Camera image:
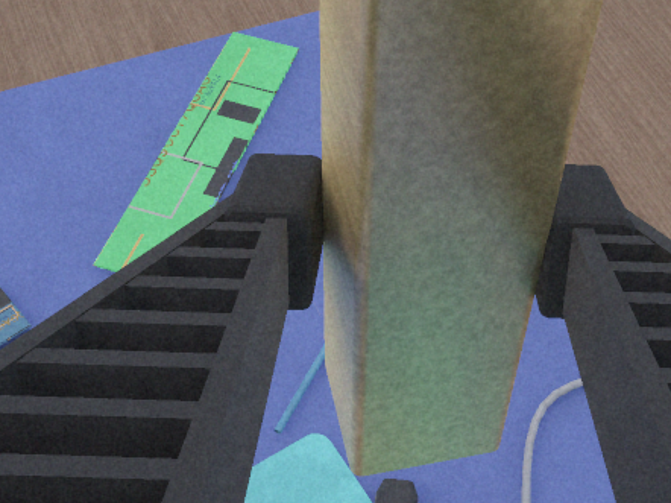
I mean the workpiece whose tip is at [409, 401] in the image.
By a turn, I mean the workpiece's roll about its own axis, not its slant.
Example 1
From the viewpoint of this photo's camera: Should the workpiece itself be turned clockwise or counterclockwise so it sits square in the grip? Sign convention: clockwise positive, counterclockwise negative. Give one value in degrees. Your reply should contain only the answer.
15
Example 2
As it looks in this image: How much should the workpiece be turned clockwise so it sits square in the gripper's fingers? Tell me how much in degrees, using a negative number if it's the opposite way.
15
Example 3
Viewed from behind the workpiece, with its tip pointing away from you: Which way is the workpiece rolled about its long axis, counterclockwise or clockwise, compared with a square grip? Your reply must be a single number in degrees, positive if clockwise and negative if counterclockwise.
-15
